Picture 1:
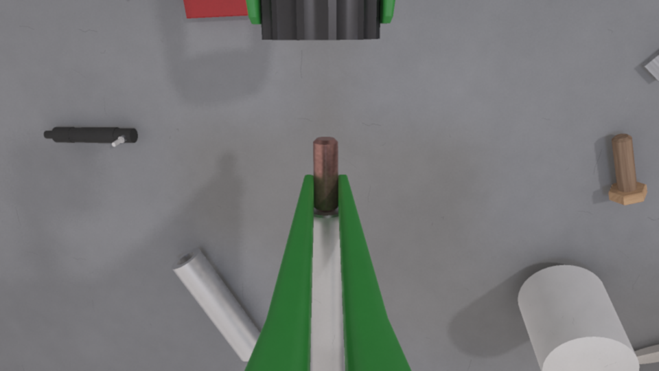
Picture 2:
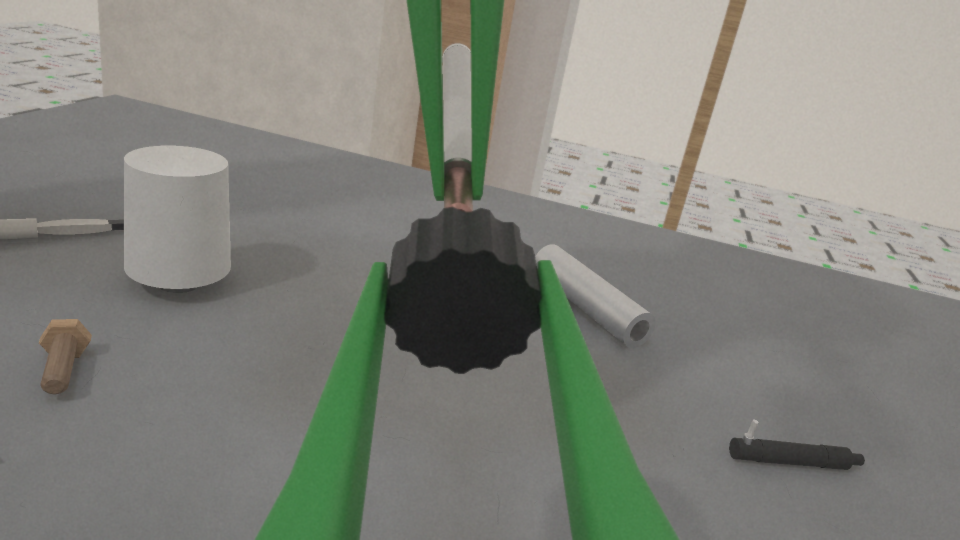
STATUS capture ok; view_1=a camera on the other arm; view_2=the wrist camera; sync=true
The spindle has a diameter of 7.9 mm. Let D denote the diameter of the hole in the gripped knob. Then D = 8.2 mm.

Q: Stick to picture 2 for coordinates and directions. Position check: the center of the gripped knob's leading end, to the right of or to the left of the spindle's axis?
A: right

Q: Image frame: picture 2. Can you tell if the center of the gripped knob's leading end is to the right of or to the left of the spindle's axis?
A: right

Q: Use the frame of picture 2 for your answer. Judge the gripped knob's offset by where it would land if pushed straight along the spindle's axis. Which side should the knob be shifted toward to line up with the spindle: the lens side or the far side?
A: the far side

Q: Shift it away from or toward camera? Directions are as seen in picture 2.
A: Away
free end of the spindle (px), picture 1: (325, 138)
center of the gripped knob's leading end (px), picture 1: (320, 39)
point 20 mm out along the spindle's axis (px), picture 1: (324, 72)
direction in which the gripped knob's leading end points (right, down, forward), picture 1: [0.01, 0.95, 0.30]
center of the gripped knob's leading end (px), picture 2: (463, 269)
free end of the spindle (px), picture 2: (458, 218)
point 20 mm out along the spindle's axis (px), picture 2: (458, 259)
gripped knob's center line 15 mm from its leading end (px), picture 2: (463, 309)
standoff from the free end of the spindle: 30 mm
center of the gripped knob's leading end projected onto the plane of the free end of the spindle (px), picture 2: (462, 206)
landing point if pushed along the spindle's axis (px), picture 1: (322, 141)
